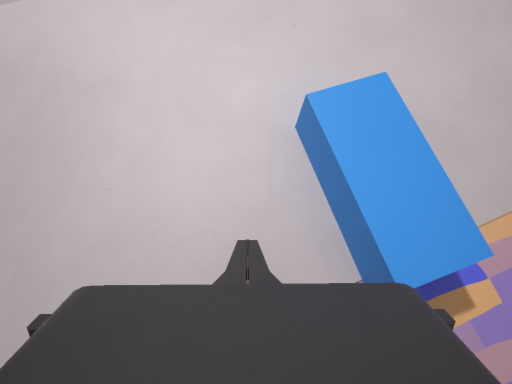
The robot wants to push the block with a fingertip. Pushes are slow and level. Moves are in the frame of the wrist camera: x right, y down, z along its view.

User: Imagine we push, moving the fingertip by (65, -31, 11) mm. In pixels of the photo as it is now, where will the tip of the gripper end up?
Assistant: (355, 189)

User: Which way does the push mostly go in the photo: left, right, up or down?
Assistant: right

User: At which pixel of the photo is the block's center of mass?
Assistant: (375, 179)

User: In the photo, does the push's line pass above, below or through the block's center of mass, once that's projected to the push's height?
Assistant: Through it

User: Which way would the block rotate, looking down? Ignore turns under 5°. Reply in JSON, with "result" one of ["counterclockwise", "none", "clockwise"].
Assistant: {"result": "none"}

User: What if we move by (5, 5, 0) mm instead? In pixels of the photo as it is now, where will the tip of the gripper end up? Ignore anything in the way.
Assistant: (256, 252)

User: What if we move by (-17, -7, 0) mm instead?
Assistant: (216, 231)

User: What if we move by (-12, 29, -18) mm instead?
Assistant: (221, 311)

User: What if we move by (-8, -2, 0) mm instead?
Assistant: (232, 240)

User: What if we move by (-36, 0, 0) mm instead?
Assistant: (182, 244)

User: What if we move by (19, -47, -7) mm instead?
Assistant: (281, 159)

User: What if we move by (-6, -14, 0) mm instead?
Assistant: (235, 219)

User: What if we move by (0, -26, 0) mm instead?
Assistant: (247, 197)
